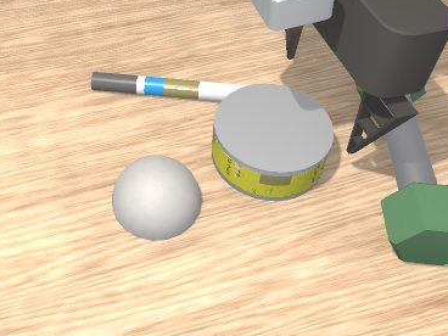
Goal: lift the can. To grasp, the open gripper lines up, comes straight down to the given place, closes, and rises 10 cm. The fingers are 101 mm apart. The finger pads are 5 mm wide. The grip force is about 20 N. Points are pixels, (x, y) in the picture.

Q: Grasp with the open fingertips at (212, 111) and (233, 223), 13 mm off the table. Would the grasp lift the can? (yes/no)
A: no
